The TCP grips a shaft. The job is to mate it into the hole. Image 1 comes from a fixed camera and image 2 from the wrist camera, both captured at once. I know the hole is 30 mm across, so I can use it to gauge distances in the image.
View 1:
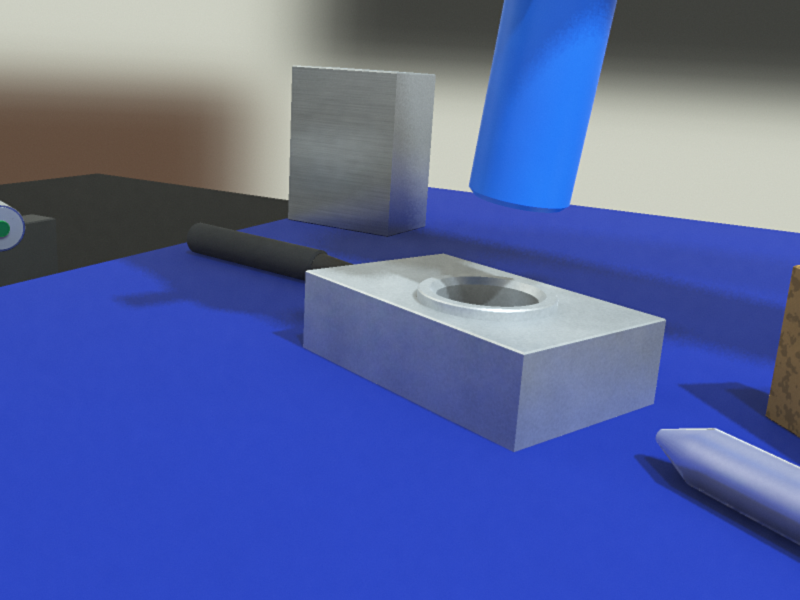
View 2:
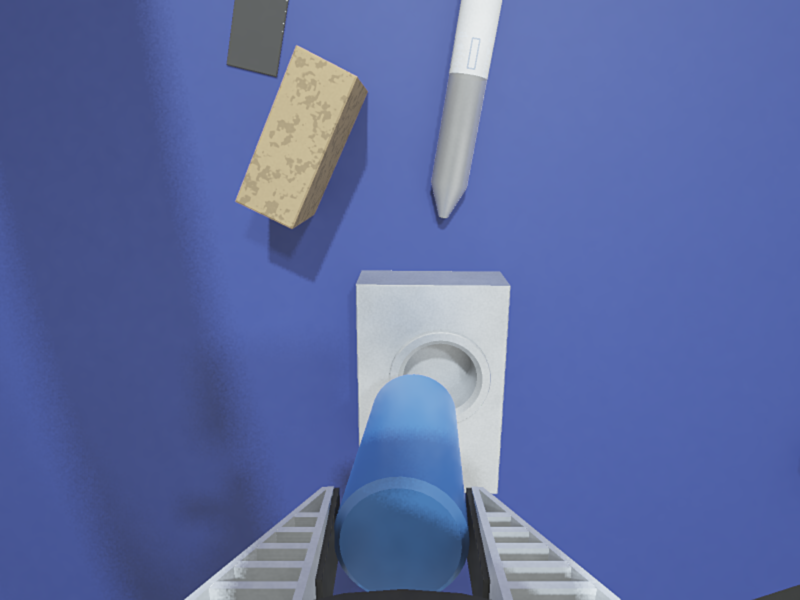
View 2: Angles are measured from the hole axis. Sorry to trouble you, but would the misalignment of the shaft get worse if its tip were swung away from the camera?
Yes

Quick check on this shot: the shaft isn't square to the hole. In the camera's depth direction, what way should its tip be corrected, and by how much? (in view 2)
Toward the camera, 6°

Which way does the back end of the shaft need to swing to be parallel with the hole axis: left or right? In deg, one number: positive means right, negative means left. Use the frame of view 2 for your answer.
2

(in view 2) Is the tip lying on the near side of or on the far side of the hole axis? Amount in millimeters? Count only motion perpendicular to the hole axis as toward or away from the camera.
0.4 mm to the far side

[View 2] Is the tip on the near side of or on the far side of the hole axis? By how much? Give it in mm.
0.4 mm to the far side
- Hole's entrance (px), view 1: [487, 290]
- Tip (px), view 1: [517, 200]
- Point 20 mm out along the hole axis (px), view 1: [493, 222]
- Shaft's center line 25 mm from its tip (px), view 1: [535, 114]
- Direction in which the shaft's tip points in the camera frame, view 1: [-0.16, 0.94, 0.31]
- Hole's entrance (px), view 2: [440, 380]
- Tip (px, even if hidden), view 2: [413, 413]
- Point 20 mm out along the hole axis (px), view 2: [442, 403]
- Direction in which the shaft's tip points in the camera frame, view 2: [0.06, -0.17, 0.98]
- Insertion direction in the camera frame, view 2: [0.02, -0.28, 0.96]
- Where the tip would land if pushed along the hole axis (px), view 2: [413, 383]
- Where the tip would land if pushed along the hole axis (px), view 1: [509, 285]
